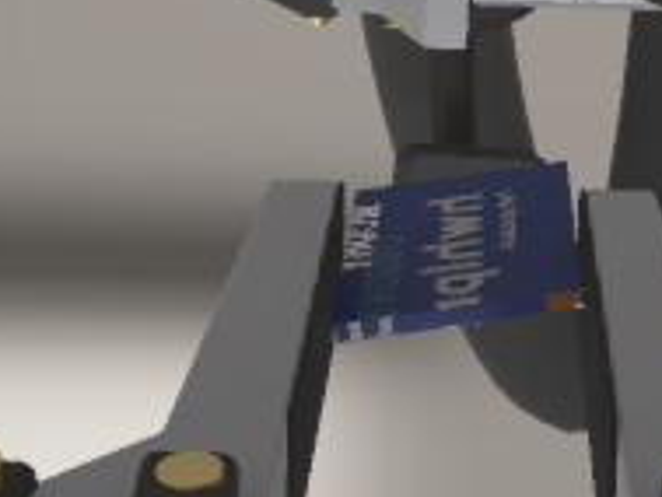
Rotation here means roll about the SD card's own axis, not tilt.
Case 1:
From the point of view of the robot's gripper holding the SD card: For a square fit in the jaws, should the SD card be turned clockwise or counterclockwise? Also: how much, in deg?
clockwise, 10 deg
